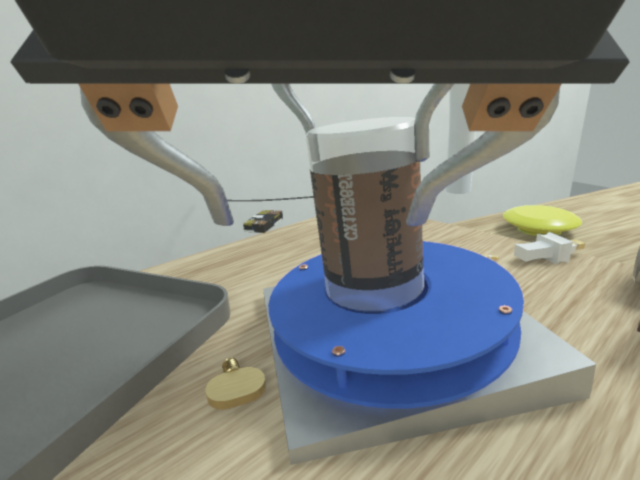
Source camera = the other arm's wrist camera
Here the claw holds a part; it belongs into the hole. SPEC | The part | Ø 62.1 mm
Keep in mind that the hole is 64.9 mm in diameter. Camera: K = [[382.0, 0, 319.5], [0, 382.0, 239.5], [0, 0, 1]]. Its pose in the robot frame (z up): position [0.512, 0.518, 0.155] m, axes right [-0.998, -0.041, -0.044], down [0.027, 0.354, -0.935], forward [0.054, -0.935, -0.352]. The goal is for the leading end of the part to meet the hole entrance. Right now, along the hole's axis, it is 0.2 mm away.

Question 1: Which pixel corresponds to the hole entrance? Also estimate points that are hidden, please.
(376, 284)
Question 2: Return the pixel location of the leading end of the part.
(374, 286)
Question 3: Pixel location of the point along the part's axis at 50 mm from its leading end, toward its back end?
(368, 213)
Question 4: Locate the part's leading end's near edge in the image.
(376, 311)
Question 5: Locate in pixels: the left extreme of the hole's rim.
(327, 287)
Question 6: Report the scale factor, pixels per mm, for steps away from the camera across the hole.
0.7
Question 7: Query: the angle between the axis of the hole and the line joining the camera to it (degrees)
61.1°
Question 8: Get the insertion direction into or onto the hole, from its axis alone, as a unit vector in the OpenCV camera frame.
[0.13, 0.92, 0.37]
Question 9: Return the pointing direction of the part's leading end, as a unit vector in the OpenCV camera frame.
[0.13, 0.92, 0.37]
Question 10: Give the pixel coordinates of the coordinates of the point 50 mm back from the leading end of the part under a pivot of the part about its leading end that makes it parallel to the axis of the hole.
(368, 213)
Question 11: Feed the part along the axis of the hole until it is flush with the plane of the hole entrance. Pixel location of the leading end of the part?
(374, 286)
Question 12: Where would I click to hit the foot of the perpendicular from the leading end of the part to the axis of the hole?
(376, 284)
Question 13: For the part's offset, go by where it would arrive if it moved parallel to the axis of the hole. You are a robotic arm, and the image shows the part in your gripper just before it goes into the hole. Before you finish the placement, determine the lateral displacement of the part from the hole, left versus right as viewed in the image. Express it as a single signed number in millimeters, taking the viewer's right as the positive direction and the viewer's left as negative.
-1.6 mm
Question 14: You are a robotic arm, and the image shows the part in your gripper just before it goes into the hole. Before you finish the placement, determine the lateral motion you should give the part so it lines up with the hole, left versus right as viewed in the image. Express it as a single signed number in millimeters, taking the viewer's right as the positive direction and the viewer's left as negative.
+1.6 mm
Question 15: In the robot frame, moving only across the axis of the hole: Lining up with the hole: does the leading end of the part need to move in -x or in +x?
-x
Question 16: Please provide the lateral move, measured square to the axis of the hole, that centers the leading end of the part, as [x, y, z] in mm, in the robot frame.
[-1.8, -2.9, 0.2]
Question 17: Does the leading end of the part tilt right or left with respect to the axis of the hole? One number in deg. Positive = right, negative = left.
0.0
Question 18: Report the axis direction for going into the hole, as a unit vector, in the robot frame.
[-0.08, -0.02, -1.00]
